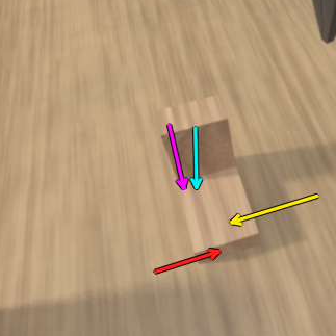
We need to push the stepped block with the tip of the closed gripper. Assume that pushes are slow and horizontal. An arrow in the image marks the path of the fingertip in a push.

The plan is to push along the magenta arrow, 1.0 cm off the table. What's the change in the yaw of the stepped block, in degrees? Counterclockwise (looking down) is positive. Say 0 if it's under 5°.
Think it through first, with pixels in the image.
The push goes from [169, 125] to [183, 188].
In the image, it goes mostly down.
The center of mass is at [207, 173]. Projected to the push's height, it's at [210, 185].
The push's line passes left of the center of mass.
Pushing down, left of the center of mass, turns it counterclockwise.
Answer: 35
